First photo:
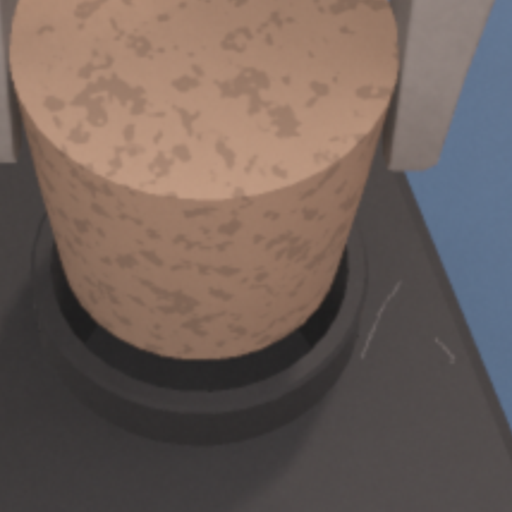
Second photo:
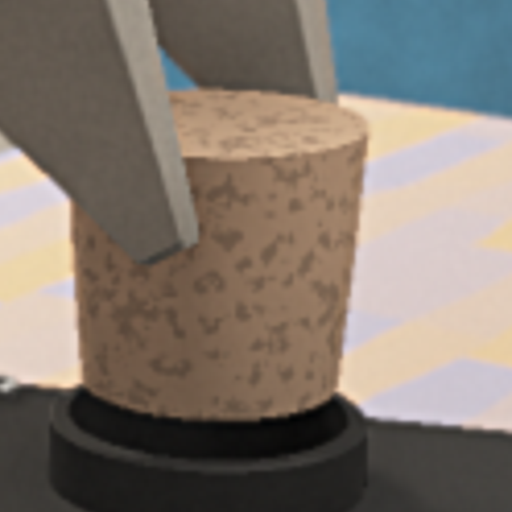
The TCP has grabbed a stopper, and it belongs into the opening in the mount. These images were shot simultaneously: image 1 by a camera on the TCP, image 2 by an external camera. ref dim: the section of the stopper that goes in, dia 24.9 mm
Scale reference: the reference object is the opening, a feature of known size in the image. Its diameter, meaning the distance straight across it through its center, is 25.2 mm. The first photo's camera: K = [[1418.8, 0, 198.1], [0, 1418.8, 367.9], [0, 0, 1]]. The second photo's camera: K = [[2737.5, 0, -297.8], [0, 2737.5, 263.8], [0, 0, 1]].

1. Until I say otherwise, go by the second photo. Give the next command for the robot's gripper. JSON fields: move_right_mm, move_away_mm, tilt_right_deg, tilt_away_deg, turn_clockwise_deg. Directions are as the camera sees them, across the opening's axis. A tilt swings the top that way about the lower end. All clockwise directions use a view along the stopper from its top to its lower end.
{"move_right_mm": 0.0, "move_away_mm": 0.0, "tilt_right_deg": 0, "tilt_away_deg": 0, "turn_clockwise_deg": 0}
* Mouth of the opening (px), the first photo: (199, 260)
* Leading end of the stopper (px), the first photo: (200, 237)
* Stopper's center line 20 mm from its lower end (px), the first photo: (203, 76)
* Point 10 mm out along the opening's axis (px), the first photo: (201, 190)
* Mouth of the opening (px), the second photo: (207, 412)
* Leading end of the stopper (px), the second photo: (208, 377)
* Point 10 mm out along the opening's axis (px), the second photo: (210, 307)
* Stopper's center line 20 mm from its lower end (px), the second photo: (214, 163)
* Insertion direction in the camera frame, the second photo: [0.02, 0.96, 0.28]
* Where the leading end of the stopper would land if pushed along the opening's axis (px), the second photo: (207, 412)
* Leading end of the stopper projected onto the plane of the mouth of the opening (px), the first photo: (199, 260)

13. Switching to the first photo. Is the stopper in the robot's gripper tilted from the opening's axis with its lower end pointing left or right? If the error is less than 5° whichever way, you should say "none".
none

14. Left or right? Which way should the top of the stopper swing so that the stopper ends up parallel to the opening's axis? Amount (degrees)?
0°
